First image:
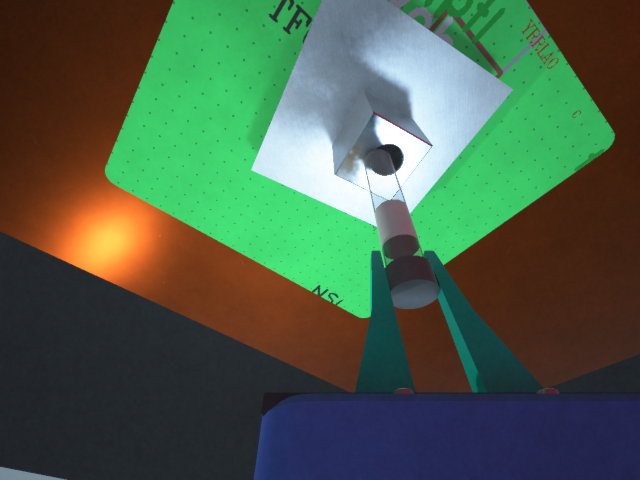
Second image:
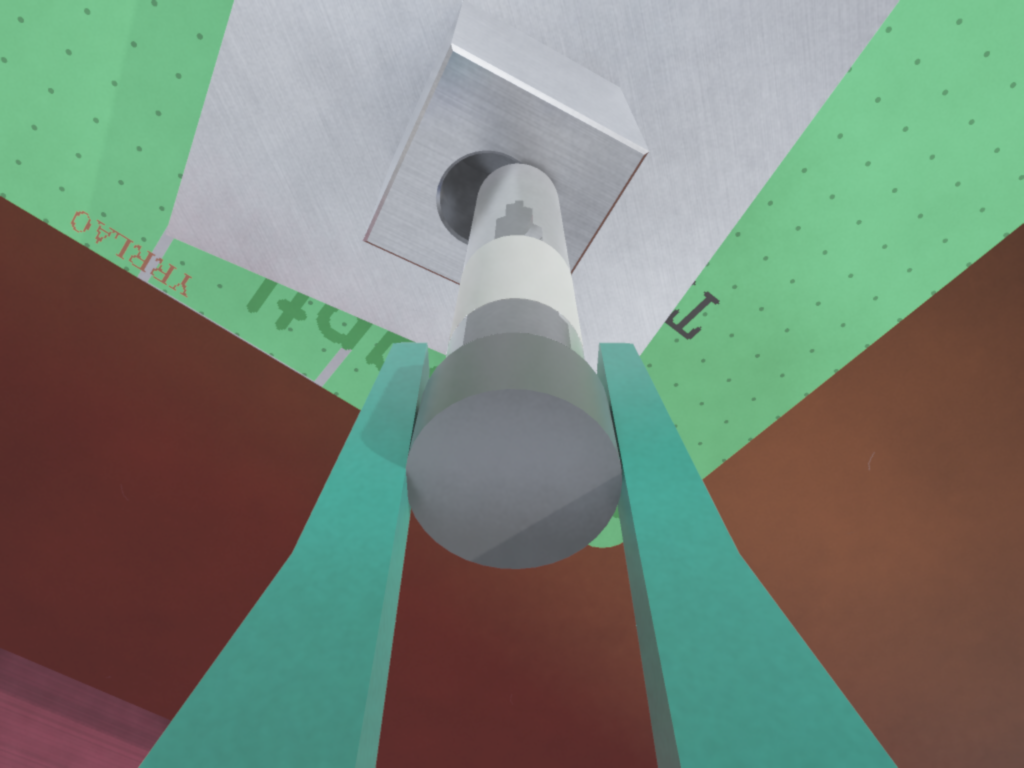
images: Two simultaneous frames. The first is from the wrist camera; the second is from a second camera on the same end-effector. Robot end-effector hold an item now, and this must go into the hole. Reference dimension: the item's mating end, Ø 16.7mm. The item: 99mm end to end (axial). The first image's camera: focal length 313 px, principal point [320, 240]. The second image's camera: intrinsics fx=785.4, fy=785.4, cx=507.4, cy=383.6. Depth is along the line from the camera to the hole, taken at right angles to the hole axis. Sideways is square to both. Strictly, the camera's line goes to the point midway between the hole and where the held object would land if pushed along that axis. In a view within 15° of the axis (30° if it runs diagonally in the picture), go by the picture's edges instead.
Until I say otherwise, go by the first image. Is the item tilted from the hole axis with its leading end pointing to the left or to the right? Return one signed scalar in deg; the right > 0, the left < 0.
+2
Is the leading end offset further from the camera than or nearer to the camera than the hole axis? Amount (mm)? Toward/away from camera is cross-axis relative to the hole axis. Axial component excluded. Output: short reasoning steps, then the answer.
The first image: leading end at [377, 160], hole at [386, 160]
The second image: leading end at [517, 204], hole at [487, 201]
Let g be the gap along the axis, d the offset away from the first image's camera, and s the offset to the right in the first image
s ≈ -5.5 mm
In the first image it looks -2.1 mm out along the axis: 0.45 g + 0.9 d + 0.03 s = -2.1
In the second image it looks 0.1 mm out along the axis: 0.37 g - 0.81 d + 0.45 s = 0.1
Solving: g = 1.1 mm, d = -2.7 mm
=> nearer, 2.7 mm
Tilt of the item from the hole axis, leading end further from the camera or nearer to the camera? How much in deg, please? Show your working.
If it were straight, the item would be seen about 26° from end-on
It's seen about 33° from end-on
Its tail end leans 33 - 26 = 7° further from the camera, so its leading end points nearer to the camera
=> nearer, 7 deg
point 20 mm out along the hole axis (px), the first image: [392, 174]
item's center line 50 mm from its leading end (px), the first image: [391, 213]
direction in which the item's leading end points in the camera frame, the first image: [-0.02, -0.71, 0.71]
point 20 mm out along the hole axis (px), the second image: [485, 242]
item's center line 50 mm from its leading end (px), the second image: [516, 292]
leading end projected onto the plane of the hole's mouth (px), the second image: [517, 202]
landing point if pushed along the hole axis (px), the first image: [376, 160]
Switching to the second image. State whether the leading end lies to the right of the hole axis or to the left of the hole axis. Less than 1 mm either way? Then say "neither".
right
